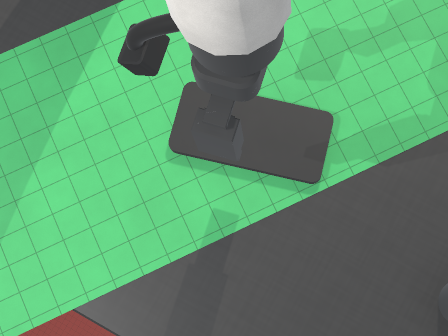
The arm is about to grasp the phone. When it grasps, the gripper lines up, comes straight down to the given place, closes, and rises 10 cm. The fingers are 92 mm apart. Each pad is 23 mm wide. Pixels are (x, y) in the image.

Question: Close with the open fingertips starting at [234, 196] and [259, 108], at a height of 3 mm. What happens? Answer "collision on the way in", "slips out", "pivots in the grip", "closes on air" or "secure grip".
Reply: collision on the way in
